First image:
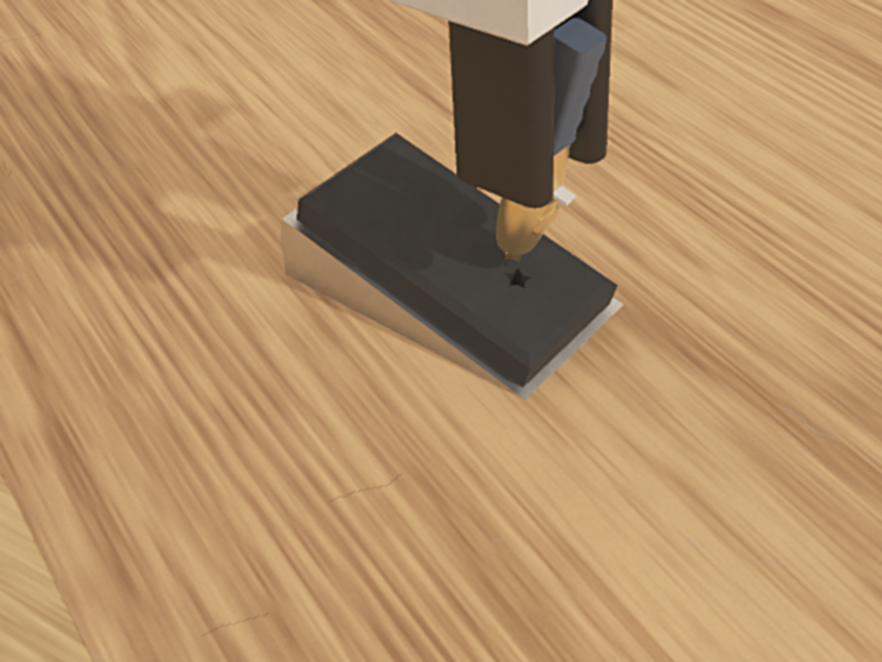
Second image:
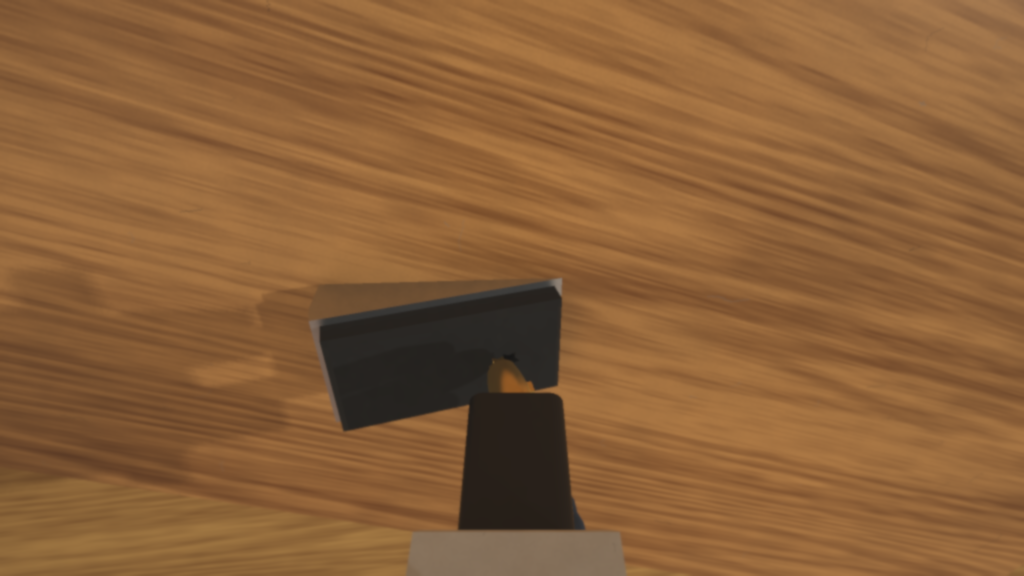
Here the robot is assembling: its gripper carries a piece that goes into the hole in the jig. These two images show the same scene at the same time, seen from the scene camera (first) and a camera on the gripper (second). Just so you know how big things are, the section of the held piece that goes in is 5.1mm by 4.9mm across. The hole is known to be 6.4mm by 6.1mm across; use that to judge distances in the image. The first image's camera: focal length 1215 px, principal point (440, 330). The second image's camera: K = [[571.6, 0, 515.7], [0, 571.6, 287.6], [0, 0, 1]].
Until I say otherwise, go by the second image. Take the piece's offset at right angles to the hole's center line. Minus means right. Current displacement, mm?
3.4 mm
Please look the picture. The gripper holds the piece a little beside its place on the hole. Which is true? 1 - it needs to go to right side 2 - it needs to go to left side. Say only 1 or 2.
1
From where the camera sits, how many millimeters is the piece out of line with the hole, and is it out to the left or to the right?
3.4 mm, to the left
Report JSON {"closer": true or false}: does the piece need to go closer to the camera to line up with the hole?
{"closer": false}
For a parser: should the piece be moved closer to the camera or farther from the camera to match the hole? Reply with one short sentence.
It should be moved farther from the camera.
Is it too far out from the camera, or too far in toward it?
Too far in toward the camera, 3.5 mm.
